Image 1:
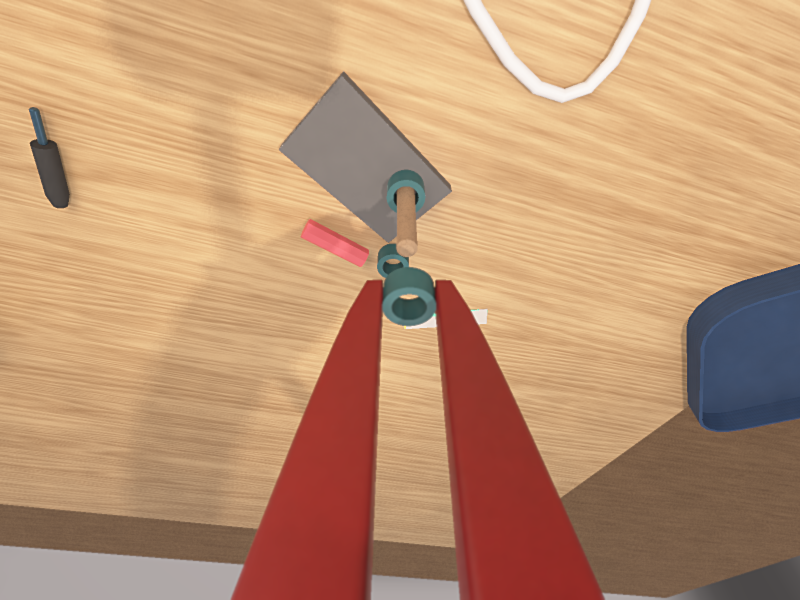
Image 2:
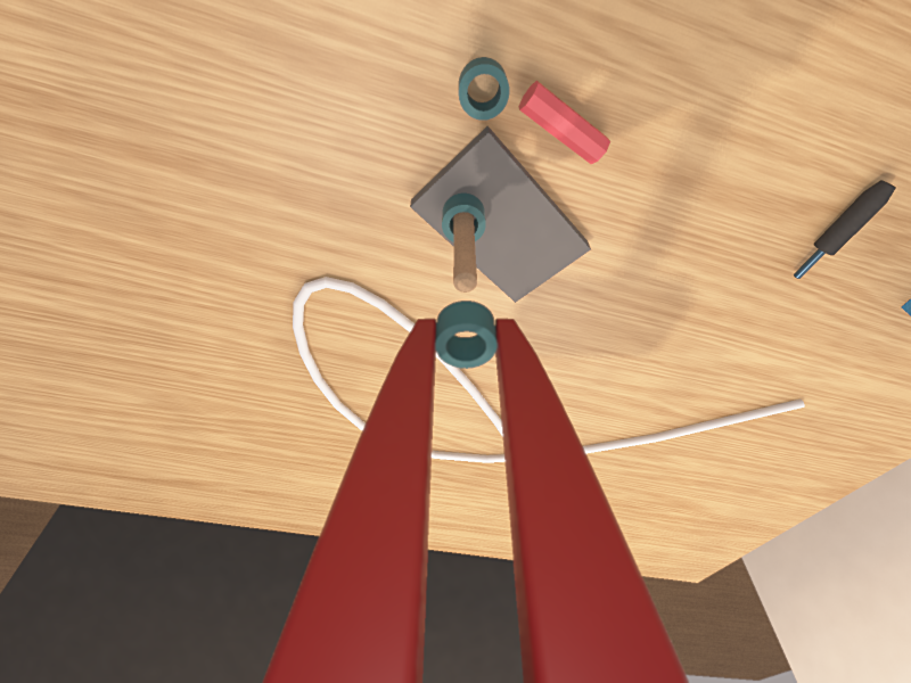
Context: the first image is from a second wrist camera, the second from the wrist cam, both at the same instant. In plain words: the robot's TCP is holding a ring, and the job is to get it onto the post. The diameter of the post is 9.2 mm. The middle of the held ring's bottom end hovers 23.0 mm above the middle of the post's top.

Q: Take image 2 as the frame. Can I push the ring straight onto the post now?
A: Yes. It's lined up and straight, so guide it straight on.
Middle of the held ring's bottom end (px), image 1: (408, 286)
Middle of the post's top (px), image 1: (407, 250)
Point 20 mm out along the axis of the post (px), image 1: (407, 280)
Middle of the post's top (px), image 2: (465, 285)
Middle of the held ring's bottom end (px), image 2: (465, 322)
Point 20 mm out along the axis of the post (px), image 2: (466, 318)
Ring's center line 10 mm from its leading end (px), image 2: (466, 342)
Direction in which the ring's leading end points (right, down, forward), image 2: [0.00, -0.68, 0.73]
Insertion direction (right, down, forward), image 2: [0.00, -0.68, 0.73]
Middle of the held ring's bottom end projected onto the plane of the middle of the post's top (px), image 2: (464, 283)
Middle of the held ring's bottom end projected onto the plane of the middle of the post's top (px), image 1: (407, 251)
